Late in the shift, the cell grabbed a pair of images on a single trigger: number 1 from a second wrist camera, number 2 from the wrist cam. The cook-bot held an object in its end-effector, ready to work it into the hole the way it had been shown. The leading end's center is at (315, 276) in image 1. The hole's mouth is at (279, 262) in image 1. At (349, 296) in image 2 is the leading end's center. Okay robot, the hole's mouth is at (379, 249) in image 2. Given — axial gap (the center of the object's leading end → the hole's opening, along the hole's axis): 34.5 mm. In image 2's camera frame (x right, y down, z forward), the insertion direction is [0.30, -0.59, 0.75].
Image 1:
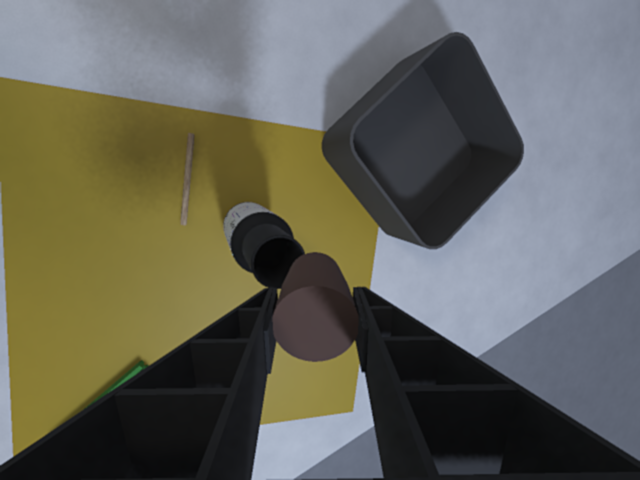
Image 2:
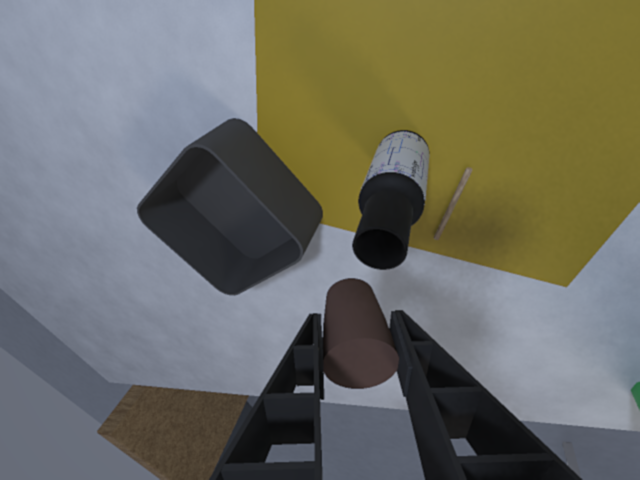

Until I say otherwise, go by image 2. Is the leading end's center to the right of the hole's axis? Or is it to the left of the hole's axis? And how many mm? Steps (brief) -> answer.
Leading end at (349, 296), hole at (379, 249)
Gap along the axis ≈ 34.5 mm
Pushed straight in, it lands at (364, 250)
Its miss has a component of 14.2 px left
Scale that way ≈ 1.91 px/mm
Offset = 14.2 / 1.91 = 7.4 mm
So: left, 7.4 mm

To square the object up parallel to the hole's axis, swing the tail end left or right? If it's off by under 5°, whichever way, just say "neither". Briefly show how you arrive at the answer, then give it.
Leading end at (349, 296)
30 mm back along its center line: (358, 349)
If it were straight, that would be at (333, 352)
The difference has a component of 23.4 px right
At about 2.64 px/mm, that's 23.4 / 2.64 = 8.9 mm
Its tail end leans asin(8.9 / 30) = 17° that way, so its leading end points left
So: left

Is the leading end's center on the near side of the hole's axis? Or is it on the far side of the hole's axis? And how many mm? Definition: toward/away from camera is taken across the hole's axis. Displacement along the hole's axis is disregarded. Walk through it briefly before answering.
Image 2: leading end at (349, 296), hole at (379, 249)
Image 1: leading end at (315, 276), hole at (279, 262)
Let g be the gap along the axis, d the offset away from image 2's camera, and s the offset to the right in image 2
s ≈ -7.5 mm
In image 2 it looks 24.3 mm out along the axis: 0.63 g + 0.77 d + 0.03 s = 24.3
In image 1 it looks 14.3 mm out along the axis: 0.34 g - 0.67 d - 0.66 s = 14.3
Solving: g = 34.6 mm, d = 3.6 mm
So: far side, 3.6 mm

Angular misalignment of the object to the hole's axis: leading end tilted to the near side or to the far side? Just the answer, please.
far side
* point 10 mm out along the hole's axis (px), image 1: (283, 267)
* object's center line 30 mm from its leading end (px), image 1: (315, 313)
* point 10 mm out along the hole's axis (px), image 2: (376, 261)
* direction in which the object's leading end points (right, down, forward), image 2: [-0.01, -0.51, 0.86]
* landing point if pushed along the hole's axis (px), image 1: (293, 256)

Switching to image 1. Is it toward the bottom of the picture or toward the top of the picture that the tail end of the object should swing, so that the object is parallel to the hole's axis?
up
